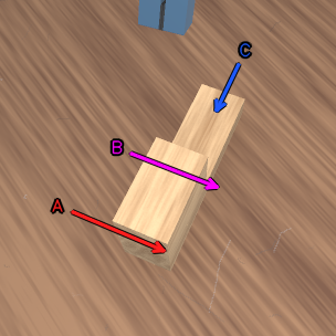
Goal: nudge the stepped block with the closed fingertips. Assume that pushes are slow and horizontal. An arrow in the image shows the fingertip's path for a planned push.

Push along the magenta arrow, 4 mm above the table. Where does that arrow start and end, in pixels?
From (131, 153) to (216, 186)

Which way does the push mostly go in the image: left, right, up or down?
right

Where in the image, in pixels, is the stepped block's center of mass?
(176, 185)

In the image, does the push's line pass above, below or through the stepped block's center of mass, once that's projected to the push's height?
Above it

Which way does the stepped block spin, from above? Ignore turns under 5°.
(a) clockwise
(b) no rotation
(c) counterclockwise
a
